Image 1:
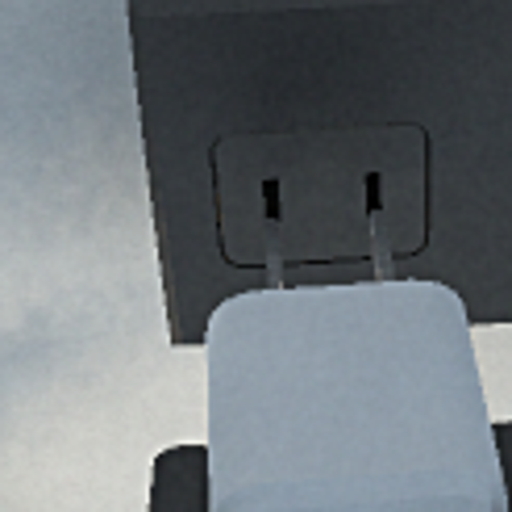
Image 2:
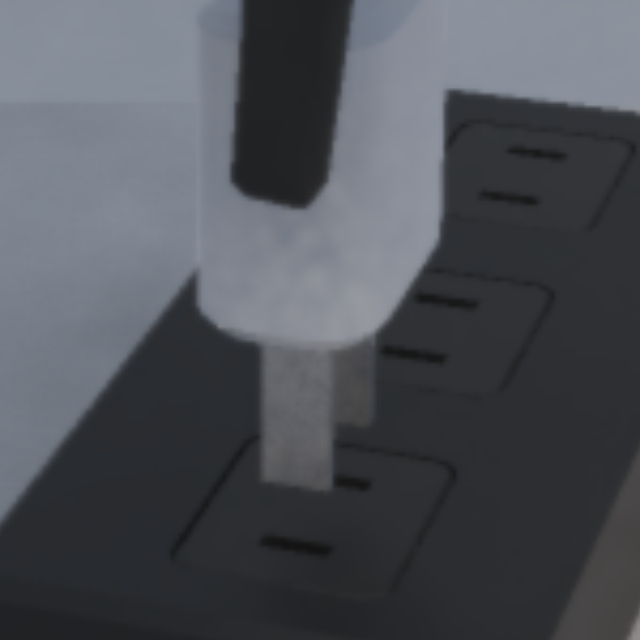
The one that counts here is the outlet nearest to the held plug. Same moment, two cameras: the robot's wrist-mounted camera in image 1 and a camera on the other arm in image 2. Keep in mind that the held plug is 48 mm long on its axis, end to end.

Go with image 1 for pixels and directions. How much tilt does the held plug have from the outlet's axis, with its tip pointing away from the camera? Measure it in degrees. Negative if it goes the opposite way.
0

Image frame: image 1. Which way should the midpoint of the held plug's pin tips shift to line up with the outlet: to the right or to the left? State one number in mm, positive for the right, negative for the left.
0
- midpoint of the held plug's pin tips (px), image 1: (324, 232)
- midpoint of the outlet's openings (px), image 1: (322, 197)
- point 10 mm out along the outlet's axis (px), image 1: (328, 249)
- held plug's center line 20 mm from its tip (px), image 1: (338, 347)
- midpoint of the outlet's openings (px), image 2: (316, 512)
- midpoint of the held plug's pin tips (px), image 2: (318, 453)
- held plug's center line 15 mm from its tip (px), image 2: (320, 310)
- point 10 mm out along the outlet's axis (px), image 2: (317, 420)
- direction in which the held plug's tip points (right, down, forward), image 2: [0.03, 0.85, 0.52]
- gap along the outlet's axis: 7 mm
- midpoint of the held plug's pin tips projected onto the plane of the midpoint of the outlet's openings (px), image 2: (317, 513)
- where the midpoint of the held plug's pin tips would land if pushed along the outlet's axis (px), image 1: (321, 199)
